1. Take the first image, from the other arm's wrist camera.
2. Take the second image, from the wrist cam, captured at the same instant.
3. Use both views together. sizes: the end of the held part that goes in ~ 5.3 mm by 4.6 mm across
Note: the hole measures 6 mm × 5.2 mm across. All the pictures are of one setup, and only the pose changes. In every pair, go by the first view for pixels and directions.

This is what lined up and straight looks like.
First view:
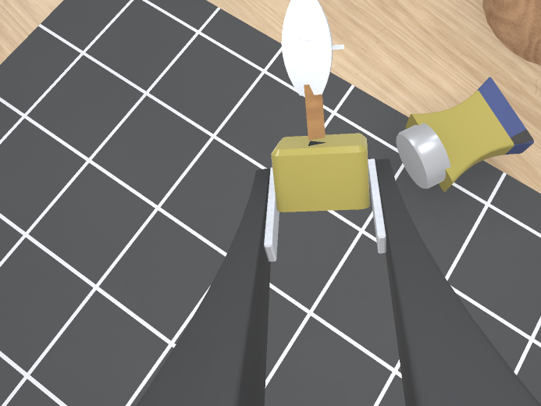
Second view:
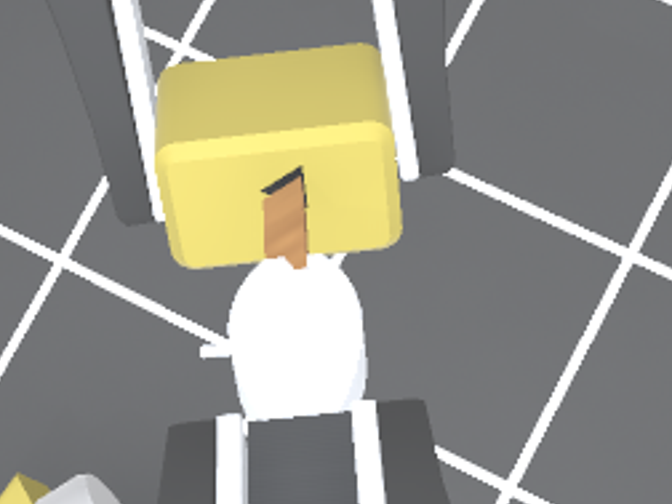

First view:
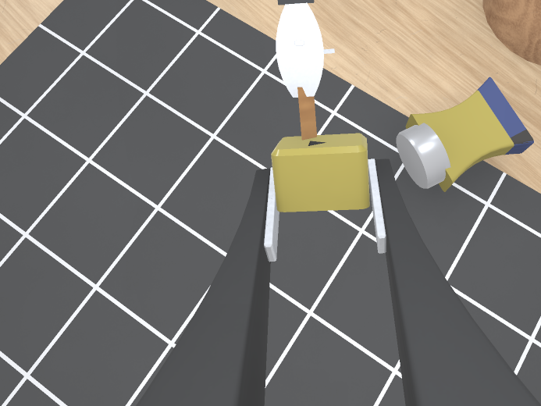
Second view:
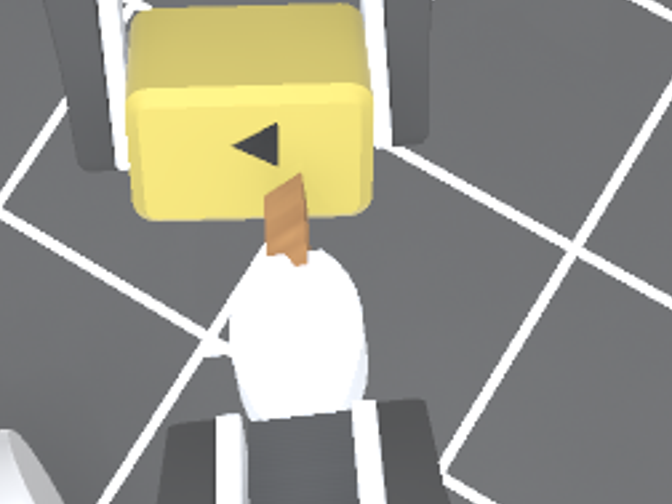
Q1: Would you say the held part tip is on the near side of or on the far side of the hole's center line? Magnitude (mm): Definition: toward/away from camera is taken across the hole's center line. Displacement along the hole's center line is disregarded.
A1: Far side, 6.5 mm
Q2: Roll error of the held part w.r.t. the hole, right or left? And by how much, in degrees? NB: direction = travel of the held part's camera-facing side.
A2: Right, 6.8°
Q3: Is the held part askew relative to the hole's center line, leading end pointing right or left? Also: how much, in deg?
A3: Left, 0.1°
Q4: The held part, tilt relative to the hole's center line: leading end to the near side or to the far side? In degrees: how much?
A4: 0.0°

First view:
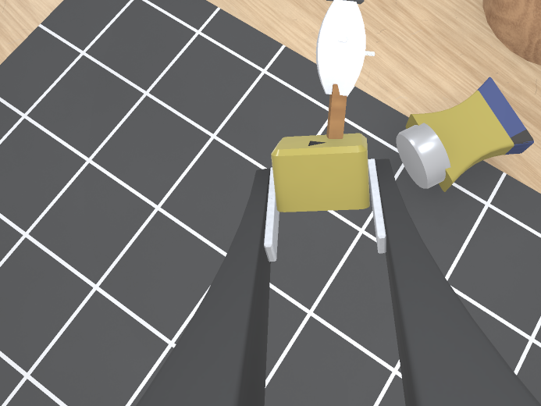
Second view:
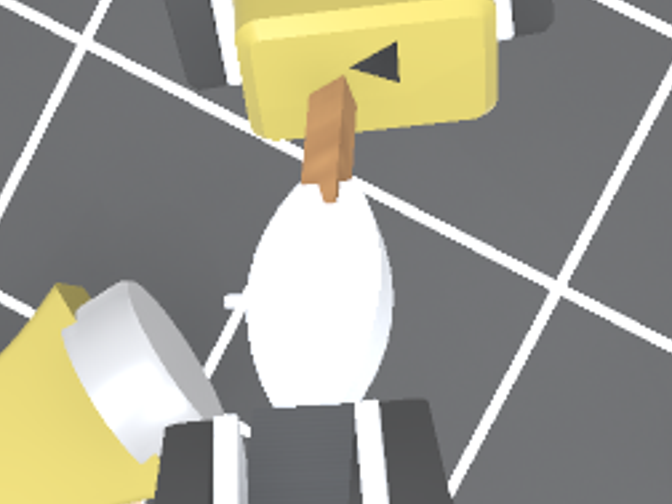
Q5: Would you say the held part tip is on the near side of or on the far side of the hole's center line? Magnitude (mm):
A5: Far side, 2.0 mm
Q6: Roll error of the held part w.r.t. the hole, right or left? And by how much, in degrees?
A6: Right, 10.0°
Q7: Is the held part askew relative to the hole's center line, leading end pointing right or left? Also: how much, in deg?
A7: Left, 8.9°
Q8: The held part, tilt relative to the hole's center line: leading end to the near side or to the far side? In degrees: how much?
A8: Near side, 6.2°

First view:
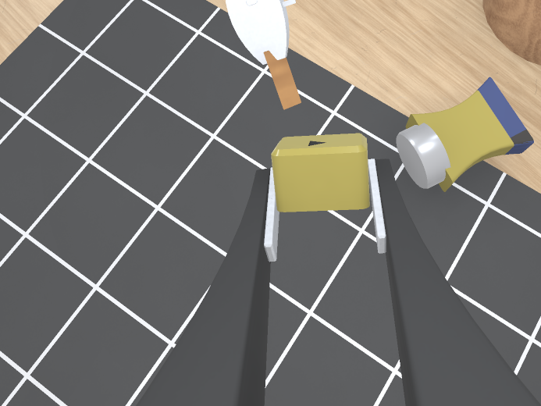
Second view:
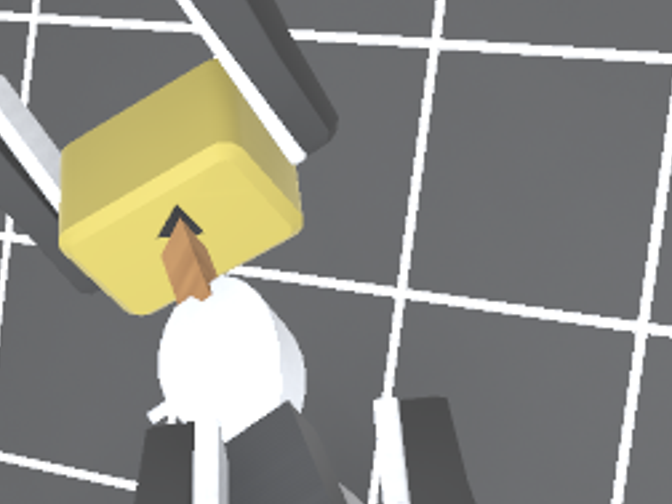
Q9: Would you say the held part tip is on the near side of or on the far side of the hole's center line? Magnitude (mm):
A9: Near side, 6.2 mm
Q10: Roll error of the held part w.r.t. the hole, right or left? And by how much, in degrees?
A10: Left, 2.0°
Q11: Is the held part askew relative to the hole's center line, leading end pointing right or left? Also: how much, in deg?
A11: Right, 13.9°
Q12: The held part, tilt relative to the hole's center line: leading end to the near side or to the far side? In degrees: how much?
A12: Far side, 1.6°

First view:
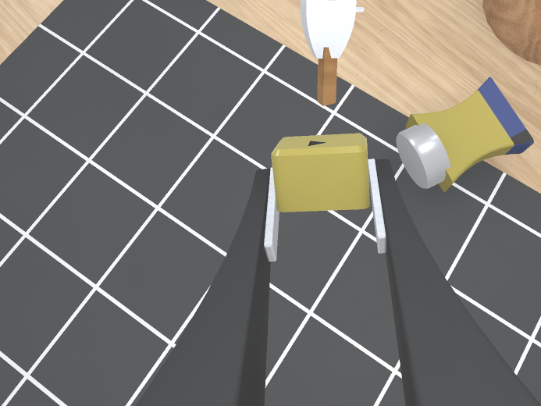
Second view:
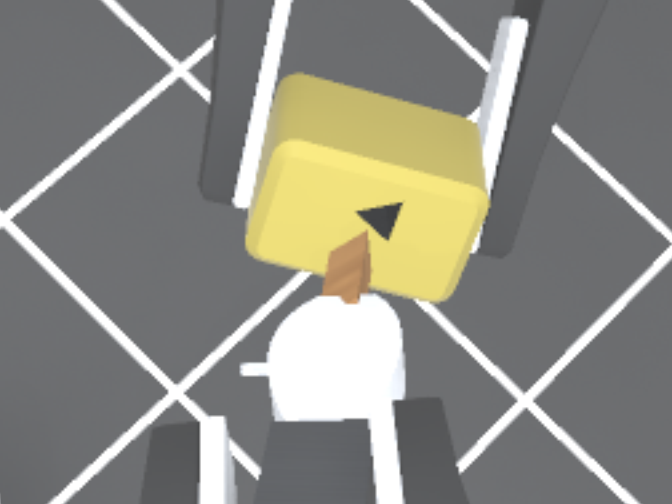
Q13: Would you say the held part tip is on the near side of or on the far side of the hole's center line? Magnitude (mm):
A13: Near side, 2.4 mm
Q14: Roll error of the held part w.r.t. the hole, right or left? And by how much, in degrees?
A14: Right, 22.4°
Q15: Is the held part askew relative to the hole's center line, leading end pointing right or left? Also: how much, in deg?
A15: Left, 5.4°
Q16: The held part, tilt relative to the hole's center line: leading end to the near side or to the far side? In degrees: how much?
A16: Far side, 4.4°

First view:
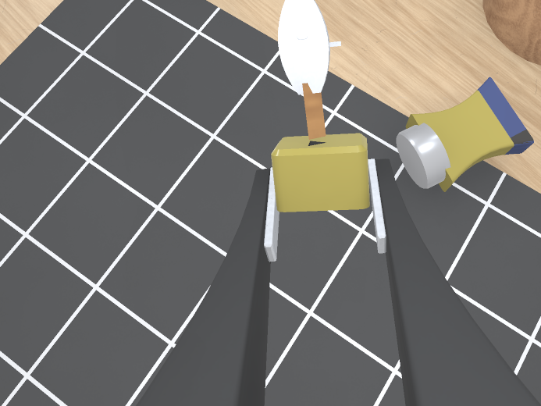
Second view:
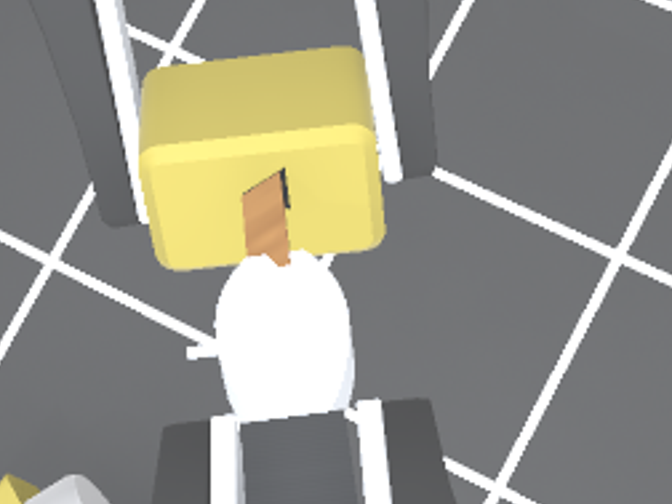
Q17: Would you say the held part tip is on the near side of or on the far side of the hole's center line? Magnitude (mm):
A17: Near side, 1.4 mm
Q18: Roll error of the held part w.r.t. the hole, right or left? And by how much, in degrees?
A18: 0.0°
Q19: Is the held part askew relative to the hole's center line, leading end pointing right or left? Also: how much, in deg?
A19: Right, 2.2°
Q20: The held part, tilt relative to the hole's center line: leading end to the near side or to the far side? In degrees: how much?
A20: Near side, 1.5°
